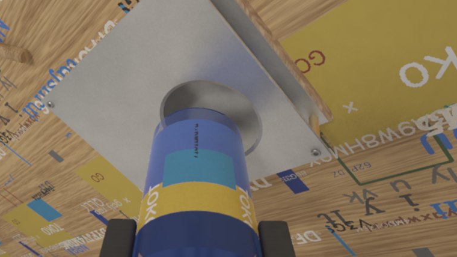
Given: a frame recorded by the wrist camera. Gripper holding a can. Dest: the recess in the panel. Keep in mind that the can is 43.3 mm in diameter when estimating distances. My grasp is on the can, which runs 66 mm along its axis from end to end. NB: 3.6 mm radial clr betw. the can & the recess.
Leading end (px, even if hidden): (197, 139)
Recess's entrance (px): (208, 124)
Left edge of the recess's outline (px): (163, 107)
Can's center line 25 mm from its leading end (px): (197, 180)
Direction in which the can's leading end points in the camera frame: [0.02, -0.59, 0.81]
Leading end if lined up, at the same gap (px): (204, 136)
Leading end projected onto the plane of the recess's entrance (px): (201, 127)
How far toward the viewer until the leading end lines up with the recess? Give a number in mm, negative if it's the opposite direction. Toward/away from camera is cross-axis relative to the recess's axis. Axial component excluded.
4
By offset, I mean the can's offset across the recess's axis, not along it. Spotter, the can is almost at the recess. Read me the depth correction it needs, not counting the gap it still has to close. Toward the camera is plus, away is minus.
+4 mm
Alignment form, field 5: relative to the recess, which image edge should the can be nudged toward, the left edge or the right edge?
Right edge
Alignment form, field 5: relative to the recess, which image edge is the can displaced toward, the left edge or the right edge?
Left edge
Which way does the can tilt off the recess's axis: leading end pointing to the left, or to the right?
Left
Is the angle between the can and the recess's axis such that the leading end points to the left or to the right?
Left
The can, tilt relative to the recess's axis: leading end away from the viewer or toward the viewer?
Away
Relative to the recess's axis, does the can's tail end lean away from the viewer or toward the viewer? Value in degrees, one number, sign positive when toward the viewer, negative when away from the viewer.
4
